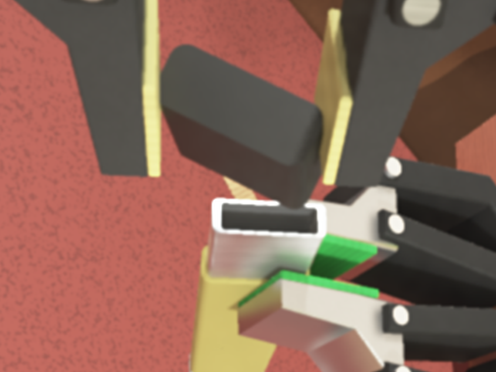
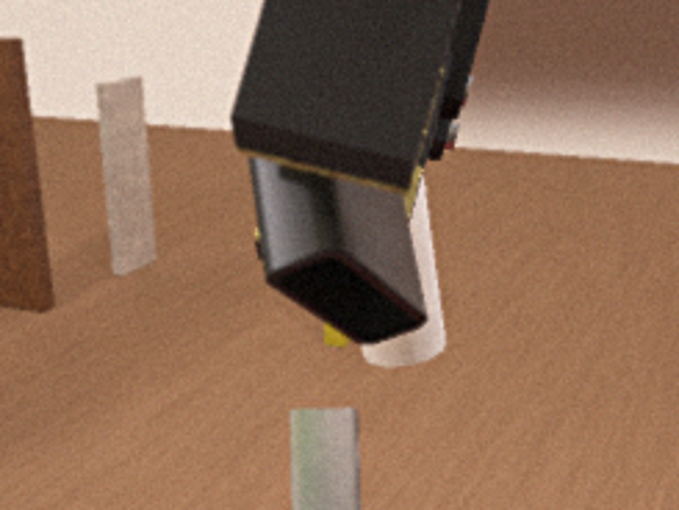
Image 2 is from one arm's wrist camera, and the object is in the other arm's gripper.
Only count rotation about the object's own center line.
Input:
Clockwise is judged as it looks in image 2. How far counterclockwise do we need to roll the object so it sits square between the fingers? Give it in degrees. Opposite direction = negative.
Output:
-27
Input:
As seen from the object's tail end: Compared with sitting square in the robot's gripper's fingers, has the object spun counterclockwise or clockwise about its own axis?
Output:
Clockwise
